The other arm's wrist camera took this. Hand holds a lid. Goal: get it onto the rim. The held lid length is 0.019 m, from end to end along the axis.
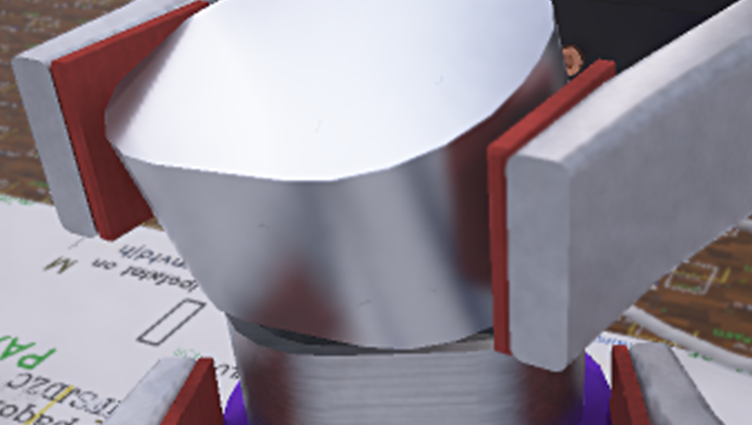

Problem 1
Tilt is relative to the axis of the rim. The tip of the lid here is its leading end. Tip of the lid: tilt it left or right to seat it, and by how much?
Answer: Left by 13.7°
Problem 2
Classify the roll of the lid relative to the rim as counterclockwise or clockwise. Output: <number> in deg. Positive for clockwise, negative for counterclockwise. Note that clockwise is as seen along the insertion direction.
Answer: 29.1
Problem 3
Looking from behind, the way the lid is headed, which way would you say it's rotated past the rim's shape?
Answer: Clockwise.
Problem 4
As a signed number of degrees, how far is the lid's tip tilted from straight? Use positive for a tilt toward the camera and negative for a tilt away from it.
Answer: -9.8°
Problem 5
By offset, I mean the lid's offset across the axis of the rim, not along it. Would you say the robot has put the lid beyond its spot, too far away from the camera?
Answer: No
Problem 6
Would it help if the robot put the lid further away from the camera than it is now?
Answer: Yes
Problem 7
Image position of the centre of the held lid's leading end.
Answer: (387, 226)
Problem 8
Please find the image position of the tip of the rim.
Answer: (406, 281)
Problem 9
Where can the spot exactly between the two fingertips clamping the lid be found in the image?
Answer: (267, 203)
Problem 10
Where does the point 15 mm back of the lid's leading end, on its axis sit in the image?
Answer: (336, 101)
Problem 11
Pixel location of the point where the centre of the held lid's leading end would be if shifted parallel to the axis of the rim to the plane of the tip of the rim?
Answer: (393, 291)
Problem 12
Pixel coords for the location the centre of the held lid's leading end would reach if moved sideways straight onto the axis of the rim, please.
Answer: (401, 216)
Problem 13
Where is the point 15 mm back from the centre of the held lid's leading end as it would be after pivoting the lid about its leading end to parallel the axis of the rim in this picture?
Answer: (373, 82)
